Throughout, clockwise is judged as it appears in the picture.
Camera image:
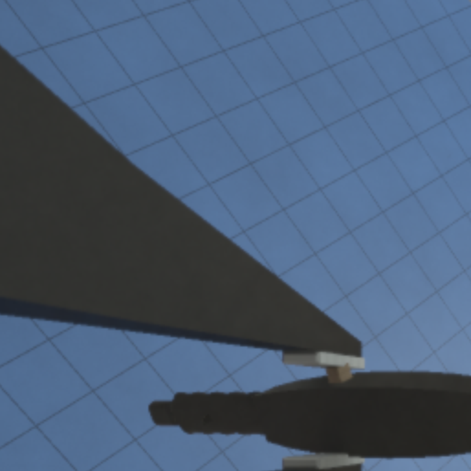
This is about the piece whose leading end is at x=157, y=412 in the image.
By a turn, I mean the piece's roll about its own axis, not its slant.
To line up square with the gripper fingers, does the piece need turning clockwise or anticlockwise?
Clockwise
